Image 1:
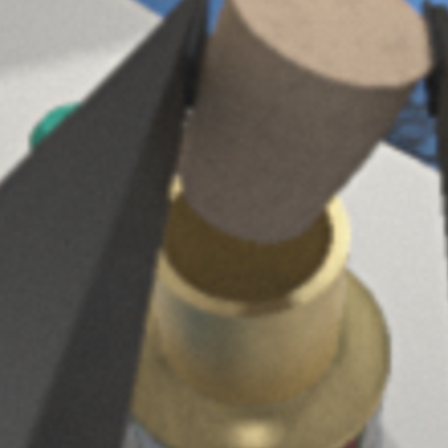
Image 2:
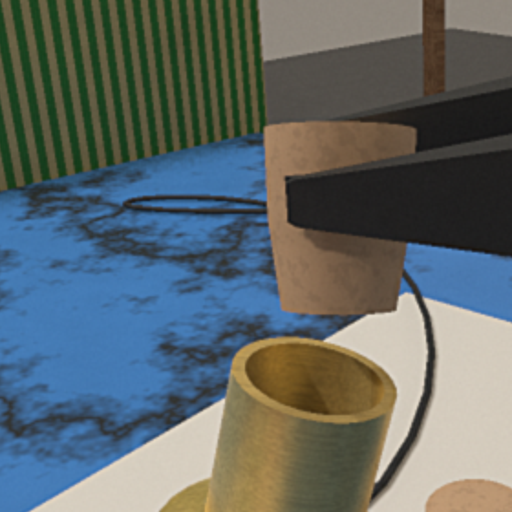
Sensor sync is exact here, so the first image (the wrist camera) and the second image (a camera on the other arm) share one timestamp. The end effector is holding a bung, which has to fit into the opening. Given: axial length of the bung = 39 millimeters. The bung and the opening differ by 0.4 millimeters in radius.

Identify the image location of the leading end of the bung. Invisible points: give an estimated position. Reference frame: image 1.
[247, 186]
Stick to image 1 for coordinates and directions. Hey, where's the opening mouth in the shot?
[246, 231]
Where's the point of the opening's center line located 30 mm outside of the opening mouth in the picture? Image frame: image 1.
[243, 129]
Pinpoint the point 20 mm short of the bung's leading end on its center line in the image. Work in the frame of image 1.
[290, 103]
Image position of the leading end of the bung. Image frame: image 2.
[339, 309]
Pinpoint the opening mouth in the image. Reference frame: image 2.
[315, 377]
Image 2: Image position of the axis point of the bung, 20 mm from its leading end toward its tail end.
[339, 217]
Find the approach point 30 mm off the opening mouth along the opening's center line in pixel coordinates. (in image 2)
[343, 253]
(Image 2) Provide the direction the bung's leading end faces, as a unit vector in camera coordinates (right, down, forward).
[-0.01, 1.00, 0.05]
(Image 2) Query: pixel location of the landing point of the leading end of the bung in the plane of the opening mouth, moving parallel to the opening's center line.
[323, 376]
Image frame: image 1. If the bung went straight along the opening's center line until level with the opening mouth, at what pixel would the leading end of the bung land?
[249, 239]
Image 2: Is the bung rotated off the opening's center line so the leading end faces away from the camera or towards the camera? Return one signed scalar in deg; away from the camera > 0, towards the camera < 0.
-18
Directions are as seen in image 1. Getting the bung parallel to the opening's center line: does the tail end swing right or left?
left
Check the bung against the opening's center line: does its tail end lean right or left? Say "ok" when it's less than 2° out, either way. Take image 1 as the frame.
right
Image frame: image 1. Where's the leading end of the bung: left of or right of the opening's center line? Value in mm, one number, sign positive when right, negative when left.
0.4
